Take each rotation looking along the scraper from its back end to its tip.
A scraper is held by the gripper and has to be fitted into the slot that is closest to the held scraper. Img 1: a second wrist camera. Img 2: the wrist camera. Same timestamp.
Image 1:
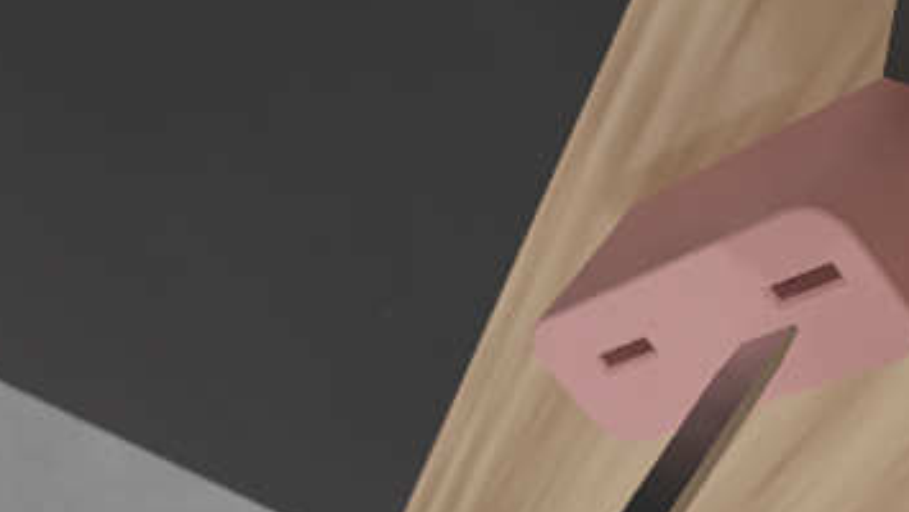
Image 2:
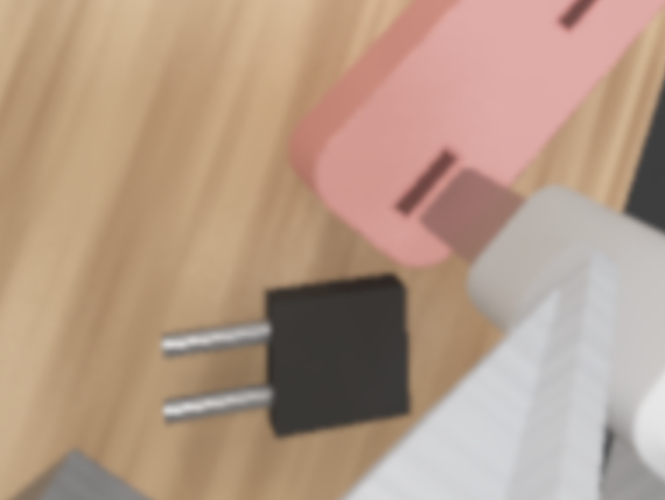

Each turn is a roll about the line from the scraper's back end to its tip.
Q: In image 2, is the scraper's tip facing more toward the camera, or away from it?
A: Away
